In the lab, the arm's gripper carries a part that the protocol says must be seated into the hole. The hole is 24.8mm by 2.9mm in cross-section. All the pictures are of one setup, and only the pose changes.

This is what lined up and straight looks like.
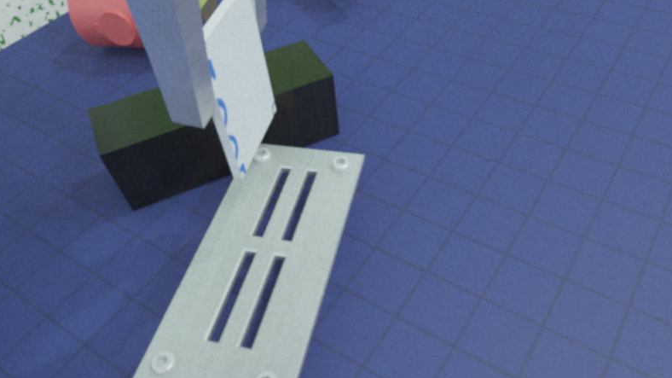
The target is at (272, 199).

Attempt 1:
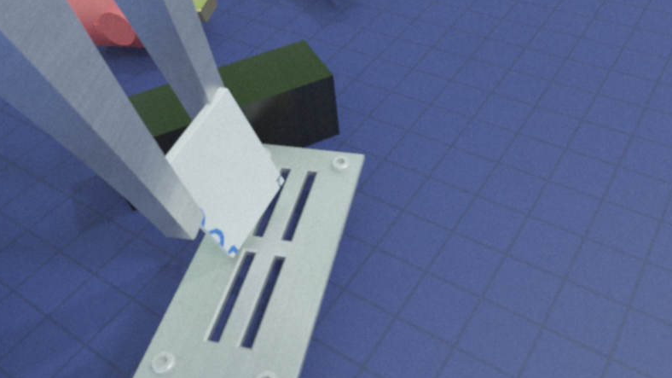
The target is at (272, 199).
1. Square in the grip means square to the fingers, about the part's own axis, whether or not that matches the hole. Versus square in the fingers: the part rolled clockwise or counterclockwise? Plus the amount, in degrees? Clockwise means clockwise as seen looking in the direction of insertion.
Clockwise, 17°

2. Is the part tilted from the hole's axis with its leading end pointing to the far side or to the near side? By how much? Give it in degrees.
Far side, 2°

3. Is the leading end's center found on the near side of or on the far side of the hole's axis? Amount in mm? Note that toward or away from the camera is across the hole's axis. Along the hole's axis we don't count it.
Near side, 8 mm

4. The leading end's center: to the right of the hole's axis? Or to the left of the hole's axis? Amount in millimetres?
Left, 5 mm

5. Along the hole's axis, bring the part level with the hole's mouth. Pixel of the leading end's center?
(259, 225)

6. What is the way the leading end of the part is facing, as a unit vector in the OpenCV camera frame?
[0.27, 0.50, 0.82]

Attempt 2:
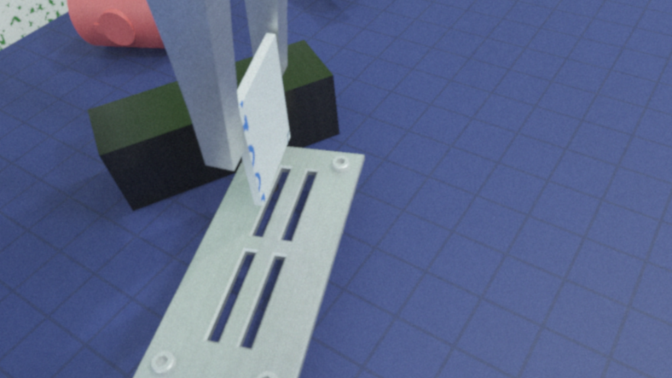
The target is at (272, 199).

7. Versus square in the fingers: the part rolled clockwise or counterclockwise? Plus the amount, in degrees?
0°

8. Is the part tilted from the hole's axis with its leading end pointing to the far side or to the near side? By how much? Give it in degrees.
Far side, 6°

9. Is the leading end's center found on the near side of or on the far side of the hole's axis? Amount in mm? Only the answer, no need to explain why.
Far side, 4 mm

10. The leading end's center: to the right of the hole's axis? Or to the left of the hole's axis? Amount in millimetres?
Right, 2 mm

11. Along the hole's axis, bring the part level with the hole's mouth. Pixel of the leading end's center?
(277, 187)

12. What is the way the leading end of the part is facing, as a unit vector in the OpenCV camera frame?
[0.01, 0.54, 0.84]

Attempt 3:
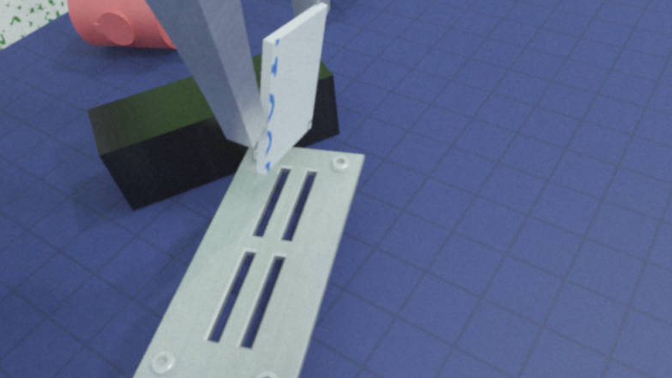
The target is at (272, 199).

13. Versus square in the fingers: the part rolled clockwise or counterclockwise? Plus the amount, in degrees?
Clockwise, 3°

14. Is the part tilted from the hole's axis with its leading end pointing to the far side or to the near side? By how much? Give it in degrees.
Near side, 3°

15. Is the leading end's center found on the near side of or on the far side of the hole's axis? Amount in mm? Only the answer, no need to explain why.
Far side, 2 mm

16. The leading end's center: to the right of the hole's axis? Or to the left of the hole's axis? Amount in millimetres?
Right, 6 mm

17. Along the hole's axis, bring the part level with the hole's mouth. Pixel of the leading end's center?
(294, 189)

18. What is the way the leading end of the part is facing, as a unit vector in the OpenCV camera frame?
[-0.17, 0.69, 0.71]

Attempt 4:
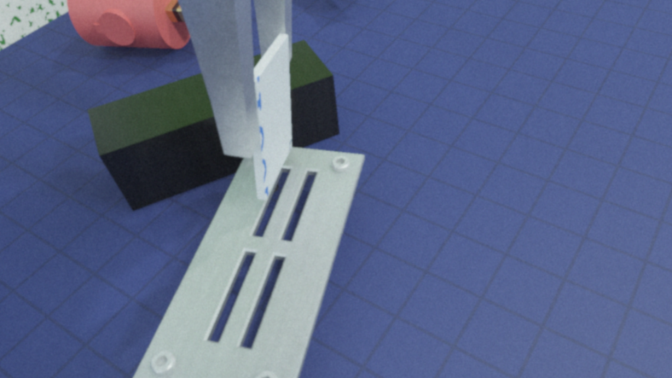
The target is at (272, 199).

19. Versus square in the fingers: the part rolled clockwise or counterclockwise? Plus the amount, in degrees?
Clockwise, 2°

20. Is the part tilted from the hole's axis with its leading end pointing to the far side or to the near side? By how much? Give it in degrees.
Near side, 6°

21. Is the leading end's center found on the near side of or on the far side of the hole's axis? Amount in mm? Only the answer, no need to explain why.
Far side, 5 mm

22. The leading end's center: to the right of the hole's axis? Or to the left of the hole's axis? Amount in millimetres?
Right, 3 mm

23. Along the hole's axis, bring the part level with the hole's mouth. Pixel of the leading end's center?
(278, 183)

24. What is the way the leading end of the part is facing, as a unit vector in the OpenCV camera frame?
[-0.05, 0.71, 0.70]

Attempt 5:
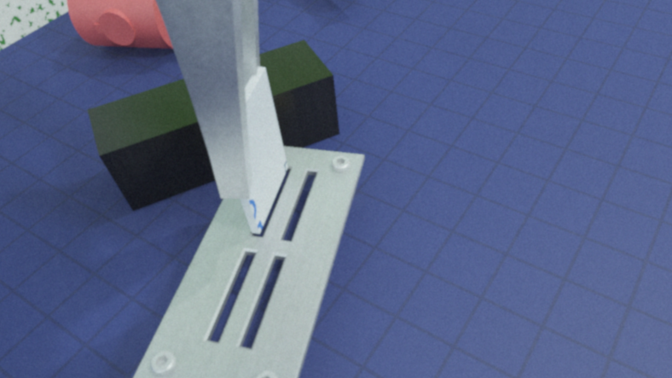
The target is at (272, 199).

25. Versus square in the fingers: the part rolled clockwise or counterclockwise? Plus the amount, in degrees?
Clockwise, 14°

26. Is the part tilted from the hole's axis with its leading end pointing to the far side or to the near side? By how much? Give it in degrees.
0°

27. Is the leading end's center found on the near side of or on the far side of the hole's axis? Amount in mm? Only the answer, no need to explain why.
0 mm

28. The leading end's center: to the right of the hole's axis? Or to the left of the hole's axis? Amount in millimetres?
0 mm

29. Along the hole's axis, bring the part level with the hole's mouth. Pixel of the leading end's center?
(270, 199)

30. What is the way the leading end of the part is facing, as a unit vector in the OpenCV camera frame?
[0.07, 0.61, 0.79]

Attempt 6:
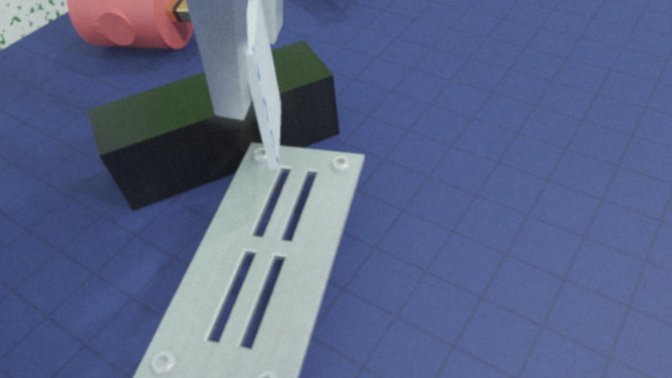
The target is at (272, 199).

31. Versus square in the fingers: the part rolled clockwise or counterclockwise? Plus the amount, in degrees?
Counterclockwise, 12°

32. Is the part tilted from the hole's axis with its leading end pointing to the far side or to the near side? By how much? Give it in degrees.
Far side, 3°

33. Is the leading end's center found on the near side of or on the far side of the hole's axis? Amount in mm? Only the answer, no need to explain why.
Far side, 9 mm

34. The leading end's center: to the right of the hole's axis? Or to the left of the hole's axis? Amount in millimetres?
Right, 5 mm

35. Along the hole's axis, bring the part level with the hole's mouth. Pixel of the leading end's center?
(284, 173)

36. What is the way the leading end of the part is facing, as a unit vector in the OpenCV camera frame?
[0.04, 0.58, 0.81]

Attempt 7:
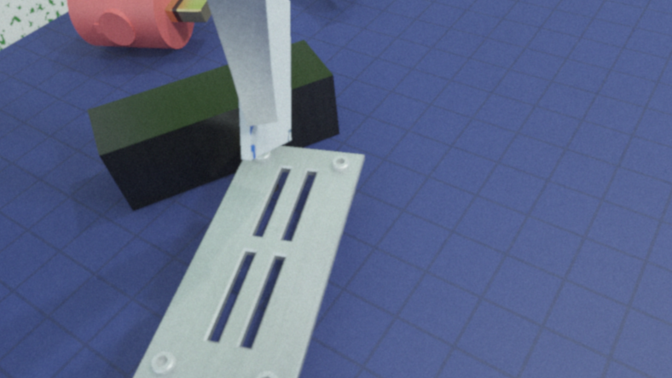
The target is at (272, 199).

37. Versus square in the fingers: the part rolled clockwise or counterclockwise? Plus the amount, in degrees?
Clockwise, 30°

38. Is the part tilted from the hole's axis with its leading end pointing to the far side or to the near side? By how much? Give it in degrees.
Near side, 28°

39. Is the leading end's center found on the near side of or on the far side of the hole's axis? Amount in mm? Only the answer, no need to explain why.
Near side, 4 mm

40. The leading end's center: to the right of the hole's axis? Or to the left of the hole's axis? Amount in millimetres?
Right, 2 mm

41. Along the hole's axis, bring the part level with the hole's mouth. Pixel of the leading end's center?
(283, 207)

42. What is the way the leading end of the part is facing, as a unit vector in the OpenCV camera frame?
[-0.03, 0.93, 0.37]
